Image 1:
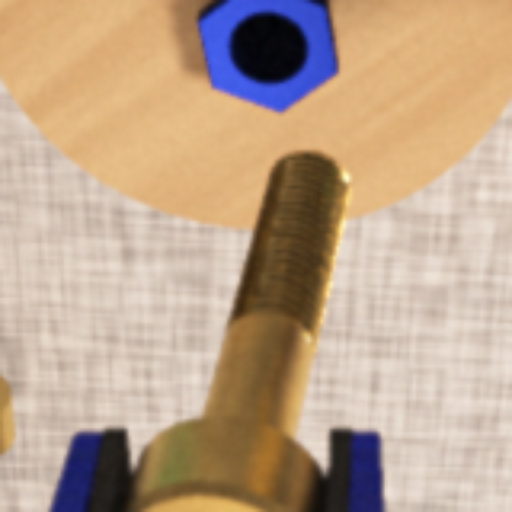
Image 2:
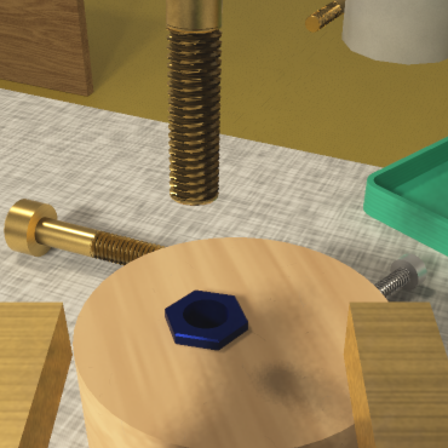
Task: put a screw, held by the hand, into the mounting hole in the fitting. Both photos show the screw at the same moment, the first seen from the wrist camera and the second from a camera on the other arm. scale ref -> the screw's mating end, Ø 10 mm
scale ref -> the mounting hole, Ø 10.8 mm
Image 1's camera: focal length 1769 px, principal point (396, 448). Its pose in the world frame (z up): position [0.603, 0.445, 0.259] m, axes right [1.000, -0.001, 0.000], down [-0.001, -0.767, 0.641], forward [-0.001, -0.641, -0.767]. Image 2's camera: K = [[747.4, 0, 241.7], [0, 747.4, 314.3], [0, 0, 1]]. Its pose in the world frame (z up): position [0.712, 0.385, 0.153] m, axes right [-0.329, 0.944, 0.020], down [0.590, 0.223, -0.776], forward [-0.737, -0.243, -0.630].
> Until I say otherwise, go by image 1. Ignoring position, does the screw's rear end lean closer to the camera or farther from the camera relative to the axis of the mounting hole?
Farther

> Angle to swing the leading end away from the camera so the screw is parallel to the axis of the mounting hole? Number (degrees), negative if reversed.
2

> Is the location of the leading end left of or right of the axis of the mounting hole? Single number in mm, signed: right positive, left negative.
6.8

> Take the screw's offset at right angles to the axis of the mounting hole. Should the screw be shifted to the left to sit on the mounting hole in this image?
Yes

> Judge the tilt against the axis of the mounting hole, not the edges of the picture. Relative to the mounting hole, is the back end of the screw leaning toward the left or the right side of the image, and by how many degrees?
Toward the left side, 5 degrees

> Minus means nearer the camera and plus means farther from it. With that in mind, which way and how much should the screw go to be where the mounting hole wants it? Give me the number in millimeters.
+1.5 mm

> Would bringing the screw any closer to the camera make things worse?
Yes
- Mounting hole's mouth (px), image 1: (268, 48)
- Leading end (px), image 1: (310, 183)
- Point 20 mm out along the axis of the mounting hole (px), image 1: (259, 123)
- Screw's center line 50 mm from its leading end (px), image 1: (240, 462)
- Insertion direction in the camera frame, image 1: [0.00, -0.64, 0.77]
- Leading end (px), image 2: (194, 195)
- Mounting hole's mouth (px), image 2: (206, 313)
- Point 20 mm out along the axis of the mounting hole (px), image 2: (205, 242)
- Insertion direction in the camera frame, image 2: [-0.02, 0.78, 0.63]
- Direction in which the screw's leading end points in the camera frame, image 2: [-0.04, 0.83, 0.55]
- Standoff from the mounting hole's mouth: 35.3 mm
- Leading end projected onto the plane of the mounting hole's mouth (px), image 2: (197, 332)
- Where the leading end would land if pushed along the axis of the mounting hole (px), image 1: (320, 44)

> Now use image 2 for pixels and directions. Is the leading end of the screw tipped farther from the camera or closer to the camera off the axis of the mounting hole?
Closer

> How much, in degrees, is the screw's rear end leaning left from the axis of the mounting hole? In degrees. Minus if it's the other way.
-1
